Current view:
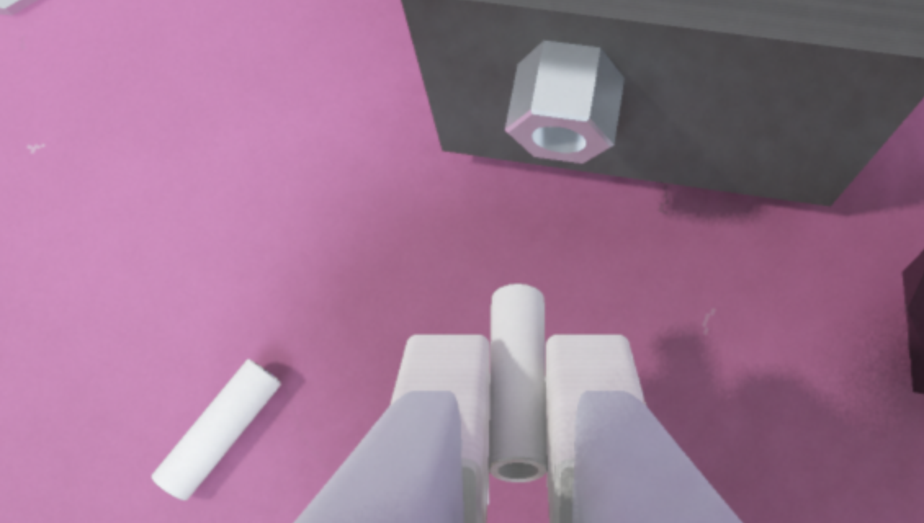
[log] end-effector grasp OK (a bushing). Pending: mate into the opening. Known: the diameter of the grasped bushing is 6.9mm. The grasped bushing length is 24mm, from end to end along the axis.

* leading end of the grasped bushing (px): (518, 300)
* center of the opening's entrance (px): (558, 139)
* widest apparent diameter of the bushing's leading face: 52 px
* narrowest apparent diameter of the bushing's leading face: 30 px
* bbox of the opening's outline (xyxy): [532, 126, 585, 152]
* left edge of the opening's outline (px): (532, 135)
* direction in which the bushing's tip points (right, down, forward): [0.00, -0.83, 0.56]
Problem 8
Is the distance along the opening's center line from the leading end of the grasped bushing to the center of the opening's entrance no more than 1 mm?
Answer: no
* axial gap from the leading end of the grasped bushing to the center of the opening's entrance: 22.6 mm
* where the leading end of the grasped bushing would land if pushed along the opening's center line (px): (545, 145)
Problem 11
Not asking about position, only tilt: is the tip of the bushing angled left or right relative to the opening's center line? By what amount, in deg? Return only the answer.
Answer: left, 8°
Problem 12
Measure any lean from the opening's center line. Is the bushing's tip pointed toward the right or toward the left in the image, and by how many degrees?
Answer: Toward the left, 8°
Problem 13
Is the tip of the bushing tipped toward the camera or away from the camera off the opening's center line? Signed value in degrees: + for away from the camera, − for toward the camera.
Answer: +20
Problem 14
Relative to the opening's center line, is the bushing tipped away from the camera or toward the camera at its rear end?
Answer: toward
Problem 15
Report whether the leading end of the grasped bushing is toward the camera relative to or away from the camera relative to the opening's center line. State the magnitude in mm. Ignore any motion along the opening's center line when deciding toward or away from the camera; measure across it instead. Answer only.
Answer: away, 2.4 mm
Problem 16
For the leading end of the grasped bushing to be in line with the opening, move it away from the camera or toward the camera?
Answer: toward
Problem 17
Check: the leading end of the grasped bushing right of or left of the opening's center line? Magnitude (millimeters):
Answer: left, 1.6 mm
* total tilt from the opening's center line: 22°
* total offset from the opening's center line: 2.9 mm
